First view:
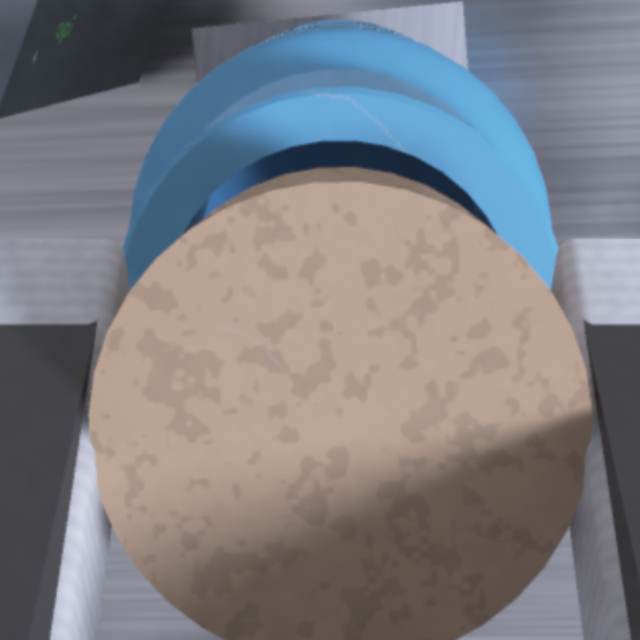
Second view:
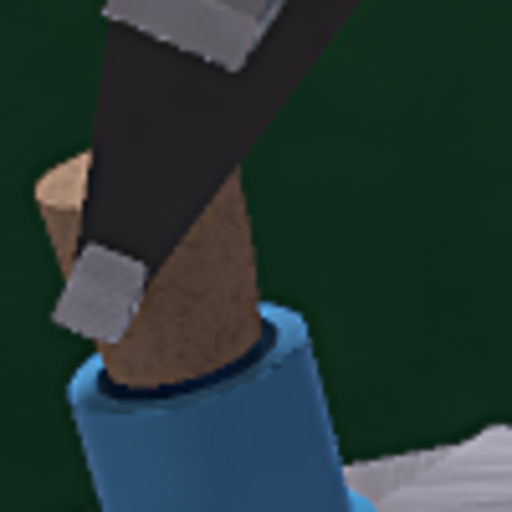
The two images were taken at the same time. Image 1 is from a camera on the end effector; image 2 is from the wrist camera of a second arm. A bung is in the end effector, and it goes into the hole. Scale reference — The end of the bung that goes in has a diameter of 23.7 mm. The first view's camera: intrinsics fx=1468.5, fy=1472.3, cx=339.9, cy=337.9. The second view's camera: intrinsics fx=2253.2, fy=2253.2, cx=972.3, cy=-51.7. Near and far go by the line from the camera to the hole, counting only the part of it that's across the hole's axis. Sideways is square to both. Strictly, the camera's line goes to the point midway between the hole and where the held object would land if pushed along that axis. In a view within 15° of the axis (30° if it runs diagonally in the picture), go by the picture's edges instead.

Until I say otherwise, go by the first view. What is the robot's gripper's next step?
It's lined up and straight, so slide it straight in.
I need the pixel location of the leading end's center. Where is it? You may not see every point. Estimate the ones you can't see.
(340, 321)
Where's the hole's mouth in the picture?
(340, 318)
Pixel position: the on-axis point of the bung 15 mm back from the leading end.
(340, 375)
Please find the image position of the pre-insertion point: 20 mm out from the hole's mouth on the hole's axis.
(340, 393)
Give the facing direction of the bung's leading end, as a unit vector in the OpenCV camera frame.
[0.00, -0.22, 0.98]
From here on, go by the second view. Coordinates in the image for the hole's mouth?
(188, 356)
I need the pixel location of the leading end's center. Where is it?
(185, 348)
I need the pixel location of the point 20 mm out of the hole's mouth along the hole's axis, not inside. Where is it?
(151, 222)
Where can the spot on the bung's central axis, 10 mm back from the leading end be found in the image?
(167, 282)
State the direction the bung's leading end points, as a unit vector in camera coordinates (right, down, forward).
[0.15, 0.94, 0.30]
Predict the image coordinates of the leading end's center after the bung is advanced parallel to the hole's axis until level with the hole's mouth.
(187, 356)
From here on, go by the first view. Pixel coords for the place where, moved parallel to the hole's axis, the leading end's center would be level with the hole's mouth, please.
(340, 318)
